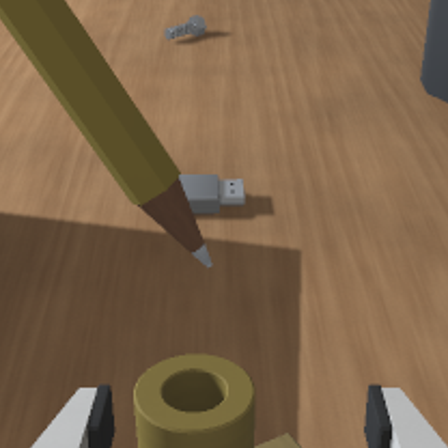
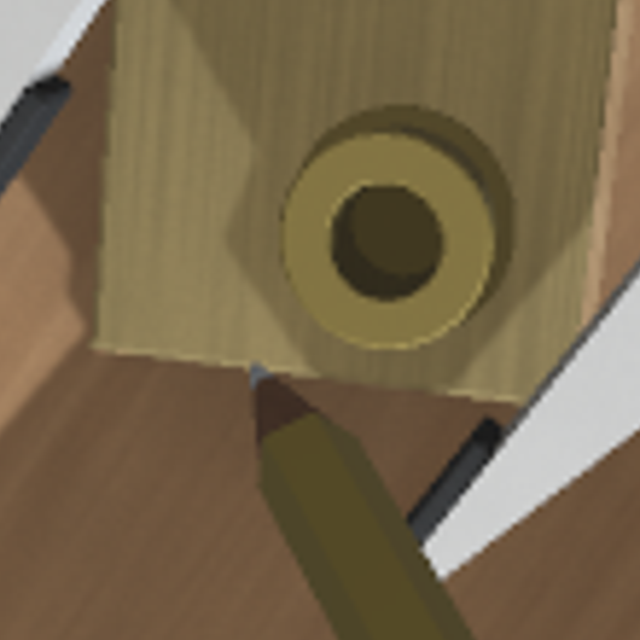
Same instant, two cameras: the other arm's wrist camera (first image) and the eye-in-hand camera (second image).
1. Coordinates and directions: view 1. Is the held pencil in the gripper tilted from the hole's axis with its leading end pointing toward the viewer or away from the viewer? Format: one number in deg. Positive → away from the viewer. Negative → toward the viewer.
-10

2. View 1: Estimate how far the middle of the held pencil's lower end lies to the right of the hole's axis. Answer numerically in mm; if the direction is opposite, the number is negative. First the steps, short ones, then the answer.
Leading end at (210, 265), hole at (194, 389)
Gap along the axis ≈ 13.8 mm
Pushed straight in, it lands at (211, 335)
Its miss has a component of 18.2 px to the right
Scale that way ≈ 6.15 px/mm
Offset = 18.2 / 6.15 = 3.0 mm
=> +3.0

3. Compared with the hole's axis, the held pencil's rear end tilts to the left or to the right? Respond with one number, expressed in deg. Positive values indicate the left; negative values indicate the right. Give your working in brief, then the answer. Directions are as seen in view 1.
Leading end at (210, 265)
30 mm back along its center line: (97, 102)
If it were straight, that would be at (206, 78)
The difference has a component of 112.5 px to the left
At about 7.15 px/mm, that's 112.5 / 7.15 = 15.7 mm
Its rear end leans asin(15.7 / 30) = 32° that way, so its leading end points to the right
=> +32

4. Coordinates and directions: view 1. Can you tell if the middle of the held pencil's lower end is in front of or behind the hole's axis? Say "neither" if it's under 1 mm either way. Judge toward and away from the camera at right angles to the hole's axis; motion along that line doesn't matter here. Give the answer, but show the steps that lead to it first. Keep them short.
Leading end at (210, 265), hole at (194, 389)
Gap along the axis ≈ 13.8 mm
Pushed straight in, it lands at (211, 335)
Its miss has a component of 53.6 px away from the viewer
Scale that way ≈ 3.8 px/mm
Offset = 53.6 / 3.8 = 14.1 mm
=> Behind
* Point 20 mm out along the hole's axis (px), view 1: (190, 281)
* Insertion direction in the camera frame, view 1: [-0.01, 0.79, 0.61]
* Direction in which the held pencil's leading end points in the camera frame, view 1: [0.53, 0.74, 0.43]
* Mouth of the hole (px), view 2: (385, 241)
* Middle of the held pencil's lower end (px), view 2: (254, 367)
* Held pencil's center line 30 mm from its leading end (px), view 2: (364, 564)
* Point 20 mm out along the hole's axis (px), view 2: (372, 254)
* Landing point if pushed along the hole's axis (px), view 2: (270, 352)
